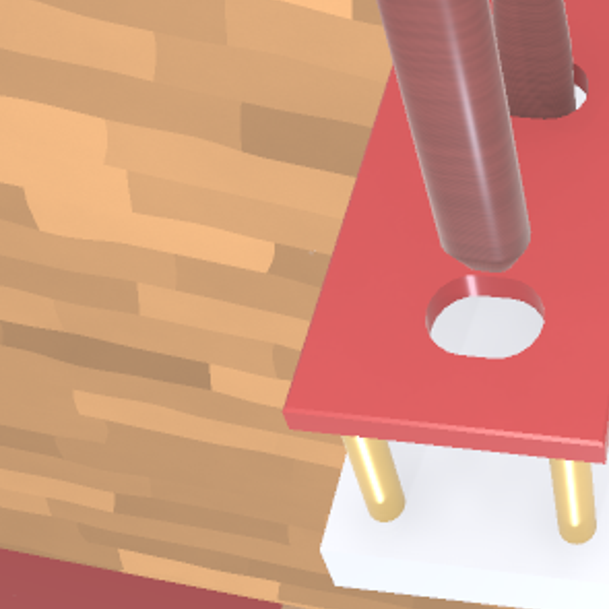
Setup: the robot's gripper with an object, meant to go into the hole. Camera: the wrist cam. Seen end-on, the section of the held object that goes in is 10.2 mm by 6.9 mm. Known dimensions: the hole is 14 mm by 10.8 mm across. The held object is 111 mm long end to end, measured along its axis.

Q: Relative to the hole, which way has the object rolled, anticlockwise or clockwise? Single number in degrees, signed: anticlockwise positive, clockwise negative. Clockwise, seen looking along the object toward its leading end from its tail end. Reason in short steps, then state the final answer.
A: Across its leading end, its midline runs from (463, 252) to (516, 259)
Matched to the hole, that would run from (463, 253) to (516, 257)
So it's rolled about 3° clockwise
Final answer: -3
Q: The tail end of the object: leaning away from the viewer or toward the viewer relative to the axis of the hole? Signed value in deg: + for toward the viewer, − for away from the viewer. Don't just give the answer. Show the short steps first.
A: If it were straight, the object would be seen about 34° from end-on
It's seen about 35° from end-on
Its tail end leans 35 - 34 = 1° away from the viewer, so its leading end points toward the viewer
Final answer: -1
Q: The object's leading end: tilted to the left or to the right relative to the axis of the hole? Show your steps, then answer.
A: Leading end at (489, 255)
30 mm back along its center line: (450, 81)
If it were straight, that would be at (461, 81)
The difference has a component of 10.0 px to the left
At about 10.48 px/mm, that's 10.0 / 10.48 = 1.0 mm
Its tail end leans asin(1.0 / 30) = 2° that way, so its leading end points to the right
Final answer: right
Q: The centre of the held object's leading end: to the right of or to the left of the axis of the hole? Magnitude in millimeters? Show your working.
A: Leading end at (489, 255), hole at (485, 315)
Gap along the axis ≈ 11.6 mm
Pushed straight in, it lands at (498, 310)
Its miss has a component of 14.3 px to the right
Scale that way ≈ 8.61 px/mm
Offset = 14.3 / 8.61 = 1.7 mm
Final answer: right, 1.7 mm
